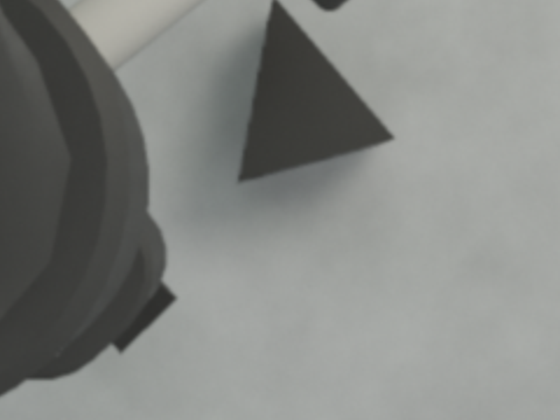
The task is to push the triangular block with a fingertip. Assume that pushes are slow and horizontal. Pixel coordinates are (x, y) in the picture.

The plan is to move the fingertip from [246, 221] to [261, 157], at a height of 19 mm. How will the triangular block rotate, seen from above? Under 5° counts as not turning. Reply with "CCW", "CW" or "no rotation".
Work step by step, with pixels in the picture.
In the picture, it goes mostly up.
The center of mass is at [298, 110].
The push's line passes left of the center of mass.
Pushing up, left of the center of mass, turns it clockwise.
Answer: CW
